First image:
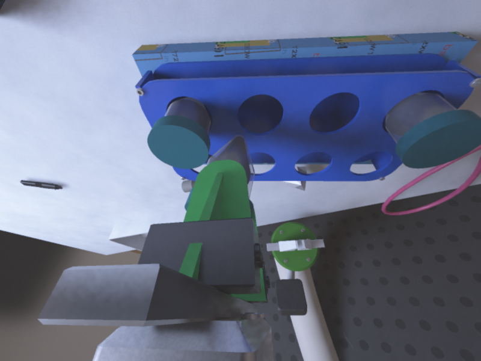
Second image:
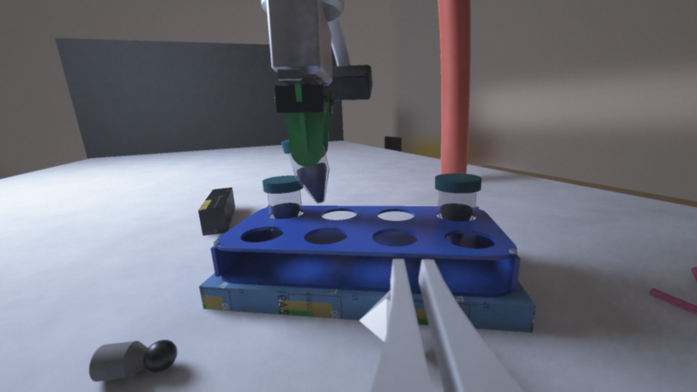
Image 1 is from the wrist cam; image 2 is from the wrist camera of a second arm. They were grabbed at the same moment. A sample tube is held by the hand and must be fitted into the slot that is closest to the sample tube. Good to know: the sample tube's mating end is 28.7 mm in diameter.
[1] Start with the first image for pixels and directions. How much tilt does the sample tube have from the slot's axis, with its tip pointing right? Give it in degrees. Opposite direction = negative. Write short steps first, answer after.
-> Tip at (239, 138)
10 mm back along its center line: (236, 149)
If it were straight, that would be at (239, 149)
The difference has a component of 2.7 px left
At about 1.56 px/mm, that's 2.7 / 1.56 = 1.7 mm
Its tail end leans asin(1.7 / 10) = 10° that way, so its tip points right
So: 10
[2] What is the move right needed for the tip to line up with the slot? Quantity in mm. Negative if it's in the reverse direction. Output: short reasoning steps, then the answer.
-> Tip at (239, 138), slot at (260, 117)
Gap along the axis ≈ 12.6 mm
Pushed straight in, it lands at (240, 127)
Its miss has a component of 19.6 px left
Scale that way ≈ 1.45 px/mm
Offset = 19.6 / 1.45 = 13.5 mm
So: 13.5
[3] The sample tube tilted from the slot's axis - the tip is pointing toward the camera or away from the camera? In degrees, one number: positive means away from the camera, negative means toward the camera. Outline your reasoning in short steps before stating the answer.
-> Tip at (239, 138)
10 mm back along its center line: (236, 149)
If it were straight, that would be at (239, 149)
The difference has a component of 0.9 px away from the camera
At about 1.16 px/mm, that's 0.9 / 1.16 = 0.8 mm
Its tail end leans asin(0.8 / 10) = 5° that way, so its tip points toward the camera
So: -5
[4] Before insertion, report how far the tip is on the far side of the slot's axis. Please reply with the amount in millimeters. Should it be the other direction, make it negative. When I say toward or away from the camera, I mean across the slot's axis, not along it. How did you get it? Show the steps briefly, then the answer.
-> The first image: tip at (239, 138), slot at (260, 117)
The second image: tip at (320, 202), slot at (339, 213)
Let g be the gap along the axis, d the offset away from the first image's camera, and s the offset to the right in the first image
s ≈ -13.5 mm
In the first image it looks 12.4 mm out along the axis: 0.56 g + 0.83 d + 0.08 s = 12.4
In the second image it looks 10.4 mm out along the axis: 0.95 g - 0.3 d - 0.07 s = 10.4
Solving: g = 12.4 mm, d = 7.9 mm
So: 7.9
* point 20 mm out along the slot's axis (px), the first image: (261, 136)
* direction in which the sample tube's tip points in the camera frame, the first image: [0.20, -0.83, 0.51]
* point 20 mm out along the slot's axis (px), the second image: (337, 191)
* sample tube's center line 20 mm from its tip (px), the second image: (314, 179)
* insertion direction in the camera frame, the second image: [0.04, 0.97, 0.26]
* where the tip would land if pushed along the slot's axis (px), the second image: (321, 216)
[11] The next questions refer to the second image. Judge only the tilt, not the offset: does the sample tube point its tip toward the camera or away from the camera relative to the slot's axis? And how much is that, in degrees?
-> away, 2°
